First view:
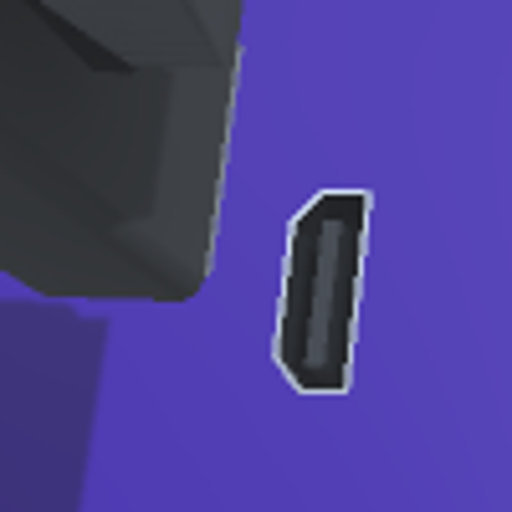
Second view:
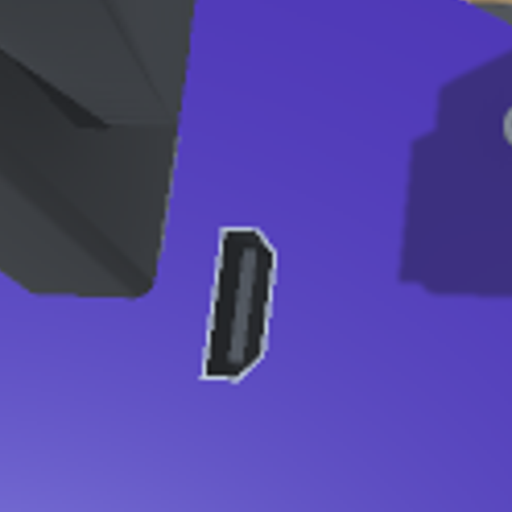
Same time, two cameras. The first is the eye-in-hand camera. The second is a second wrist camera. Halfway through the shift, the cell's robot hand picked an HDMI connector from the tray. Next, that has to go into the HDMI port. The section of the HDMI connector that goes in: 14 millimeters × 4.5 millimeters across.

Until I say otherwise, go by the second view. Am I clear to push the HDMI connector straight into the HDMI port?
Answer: Yes. It's lined up and straight, so guide it straight in.
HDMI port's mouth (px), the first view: (321, 289)
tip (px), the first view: (189, 159)
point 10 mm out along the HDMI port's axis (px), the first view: (290, 259)
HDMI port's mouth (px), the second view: (241, 303)
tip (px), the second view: (142, 195)
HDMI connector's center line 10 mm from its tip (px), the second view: (106, 155)
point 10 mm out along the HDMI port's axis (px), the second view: (218, 278)
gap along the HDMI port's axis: 36 mm
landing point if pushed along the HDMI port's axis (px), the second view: (241, 302)
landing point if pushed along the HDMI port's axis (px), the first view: (320, 291)
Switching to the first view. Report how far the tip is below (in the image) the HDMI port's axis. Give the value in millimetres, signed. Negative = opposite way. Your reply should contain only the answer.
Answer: 0
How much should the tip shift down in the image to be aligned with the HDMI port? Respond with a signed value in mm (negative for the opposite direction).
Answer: 0
